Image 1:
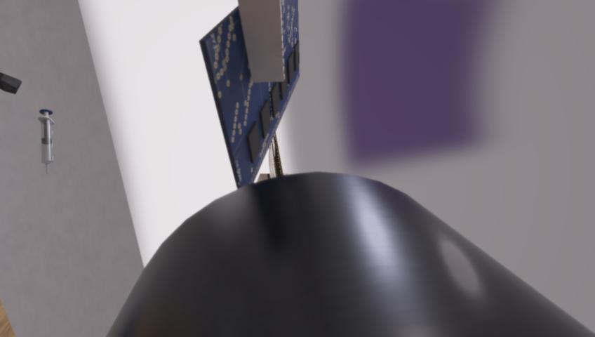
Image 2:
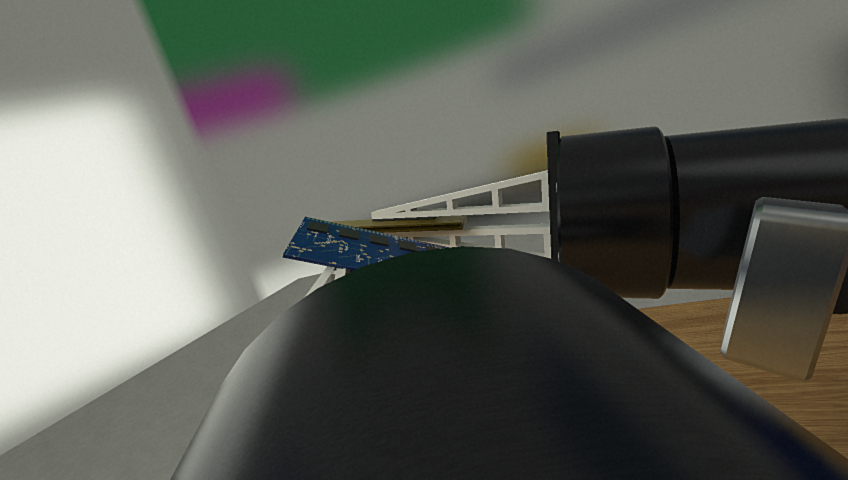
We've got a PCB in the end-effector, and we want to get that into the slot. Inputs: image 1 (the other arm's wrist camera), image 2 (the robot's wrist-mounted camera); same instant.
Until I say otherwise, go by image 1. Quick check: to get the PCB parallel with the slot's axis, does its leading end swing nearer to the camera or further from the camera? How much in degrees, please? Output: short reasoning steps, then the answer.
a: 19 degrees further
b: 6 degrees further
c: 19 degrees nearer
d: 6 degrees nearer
If it were straight, the PCB would be seen about 72° from end-on
It's seen about 53° from end-on
Its tail end leans 72 - 53 = 19° nearer to the camera, so its leading end points further from the camera
Final answer: c
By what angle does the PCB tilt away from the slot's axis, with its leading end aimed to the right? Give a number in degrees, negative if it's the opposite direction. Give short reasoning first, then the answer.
Leading end at [276, 125]
20 mm back along its center line: [273, 86]
If it were straight, that would be at [277, 81]
The difference has a component of 4.2 px to the left
At about 2.35 px/mm, that's 4.2 / 2.35 = 1.8 mm
Its tail end leans asin(1.8 / 20) = 5° that way, so its leading end points to the right
Final answer: 5
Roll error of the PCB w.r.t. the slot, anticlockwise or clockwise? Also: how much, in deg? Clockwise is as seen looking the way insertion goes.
Clockwise, 19 degrees
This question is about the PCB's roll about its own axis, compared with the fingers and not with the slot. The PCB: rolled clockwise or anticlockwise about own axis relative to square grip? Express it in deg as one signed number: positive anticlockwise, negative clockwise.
-14
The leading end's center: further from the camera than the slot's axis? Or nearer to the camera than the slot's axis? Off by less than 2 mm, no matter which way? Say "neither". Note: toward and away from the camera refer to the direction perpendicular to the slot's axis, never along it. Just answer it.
Nearer
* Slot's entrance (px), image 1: [276, 154]
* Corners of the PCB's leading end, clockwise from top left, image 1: [295, 78], [298, 79], [247, 199], [242, 198]
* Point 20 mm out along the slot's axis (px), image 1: [276, 119]
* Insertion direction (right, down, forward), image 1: [-0.05, 0.90, 0.44]
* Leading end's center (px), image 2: [397, 237]
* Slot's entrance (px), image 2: [378, 229]
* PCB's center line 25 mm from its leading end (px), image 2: [401, 253]
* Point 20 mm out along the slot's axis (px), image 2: [366, 235]
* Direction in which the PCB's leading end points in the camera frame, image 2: [-0.13, -0.29, 0.95]
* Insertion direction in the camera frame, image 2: [0.20, -0.20, 0.96]
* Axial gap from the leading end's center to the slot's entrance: 22.5 mm
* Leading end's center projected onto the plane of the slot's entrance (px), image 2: [408, 229]
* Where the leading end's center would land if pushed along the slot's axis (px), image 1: [275, 168]
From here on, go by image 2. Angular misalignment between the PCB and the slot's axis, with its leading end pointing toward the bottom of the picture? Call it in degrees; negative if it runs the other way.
-5
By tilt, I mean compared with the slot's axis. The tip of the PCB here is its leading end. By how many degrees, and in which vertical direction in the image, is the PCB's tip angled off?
5° up
